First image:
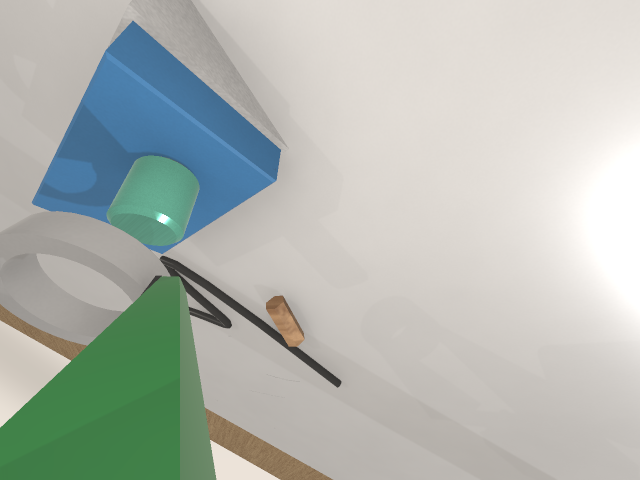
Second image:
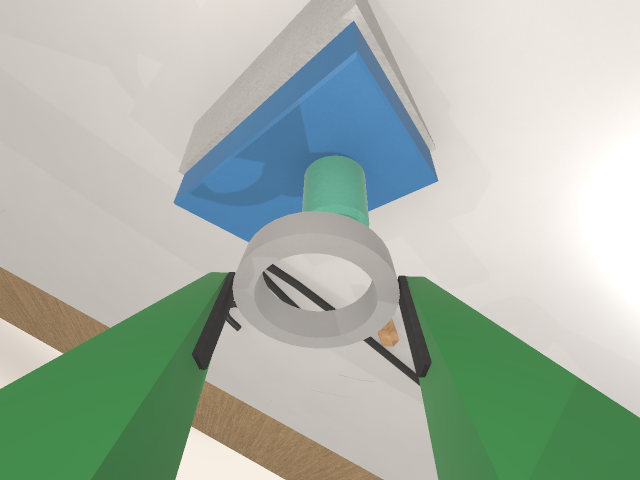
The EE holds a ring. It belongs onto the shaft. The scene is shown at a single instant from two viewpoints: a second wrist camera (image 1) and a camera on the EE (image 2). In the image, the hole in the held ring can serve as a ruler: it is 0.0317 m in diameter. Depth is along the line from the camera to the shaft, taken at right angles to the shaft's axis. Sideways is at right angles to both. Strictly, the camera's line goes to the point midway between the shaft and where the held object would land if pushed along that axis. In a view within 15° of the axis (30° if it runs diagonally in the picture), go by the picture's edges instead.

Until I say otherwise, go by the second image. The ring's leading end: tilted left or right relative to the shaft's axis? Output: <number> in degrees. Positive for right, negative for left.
+1
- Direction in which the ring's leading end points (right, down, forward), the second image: [0.04, -0.59, 0.81]
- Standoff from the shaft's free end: 17.2 mm
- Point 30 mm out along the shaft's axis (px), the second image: [335, 323]
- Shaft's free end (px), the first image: [145, 231]
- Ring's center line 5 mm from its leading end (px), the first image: [86, 287]
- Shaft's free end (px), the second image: [334, 231]
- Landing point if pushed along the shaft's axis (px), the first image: [123, 225]
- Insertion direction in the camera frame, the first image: [0.02, -0.85, 0.53]
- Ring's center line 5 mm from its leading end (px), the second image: [316, 287]
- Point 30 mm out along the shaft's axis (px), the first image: [104, 323]
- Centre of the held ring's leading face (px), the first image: [99, 275]
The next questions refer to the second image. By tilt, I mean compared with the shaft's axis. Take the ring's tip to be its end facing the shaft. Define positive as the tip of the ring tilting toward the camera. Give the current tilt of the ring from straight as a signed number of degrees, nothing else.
-22
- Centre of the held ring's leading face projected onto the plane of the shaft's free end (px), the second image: [318, 225]
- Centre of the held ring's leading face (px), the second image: [317, 275]
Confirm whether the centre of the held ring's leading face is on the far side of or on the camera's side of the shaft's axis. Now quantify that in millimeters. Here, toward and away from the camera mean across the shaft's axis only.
2.9 mm to the camera's side
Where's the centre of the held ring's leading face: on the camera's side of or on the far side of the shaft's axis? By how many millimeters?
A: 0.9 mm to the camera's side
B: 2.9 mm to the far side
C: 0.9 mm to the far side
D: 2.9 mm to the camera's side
D
